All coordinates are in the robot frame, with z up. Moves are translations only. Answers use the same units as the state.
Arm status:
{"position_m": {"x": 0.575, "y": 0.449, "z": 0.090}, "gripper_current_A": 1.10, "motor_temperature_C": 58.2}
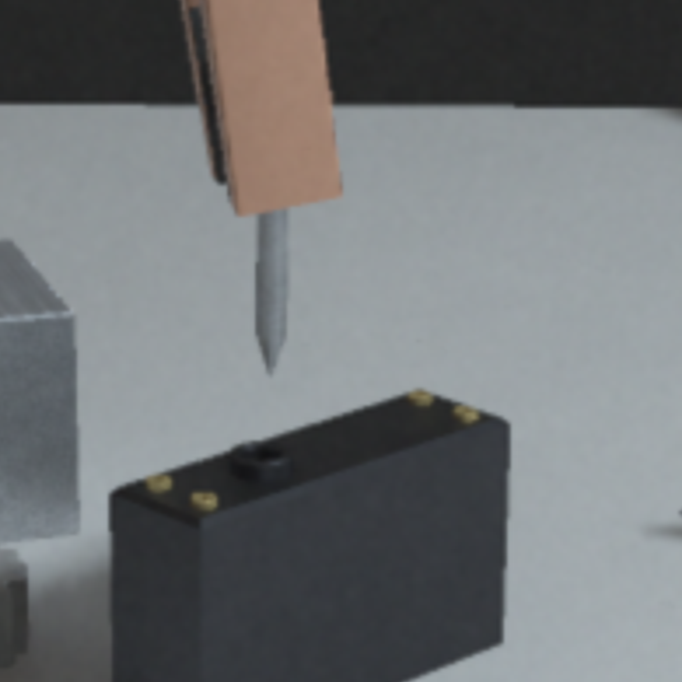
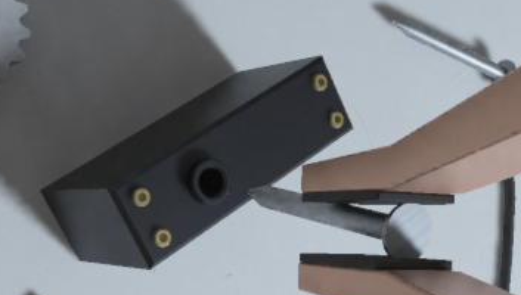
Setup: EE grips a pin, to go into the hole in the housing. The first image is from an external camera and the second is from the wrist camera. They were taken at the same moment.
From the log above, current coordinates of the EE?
{"x": 0.575, "y": 0.449, "z": 0.090}
